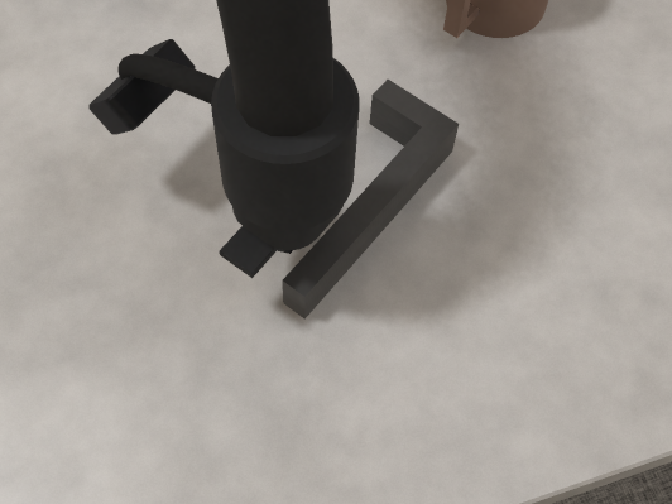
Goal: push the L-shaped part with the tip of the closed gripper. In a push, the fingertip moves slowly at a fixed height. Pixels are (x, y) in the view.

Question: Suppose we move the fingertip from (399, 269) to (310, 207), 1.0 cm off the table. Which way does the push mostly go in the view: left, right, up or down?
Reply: left

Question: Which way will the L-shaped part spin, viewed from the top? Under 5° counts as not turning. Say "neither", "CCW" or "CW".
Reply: CW
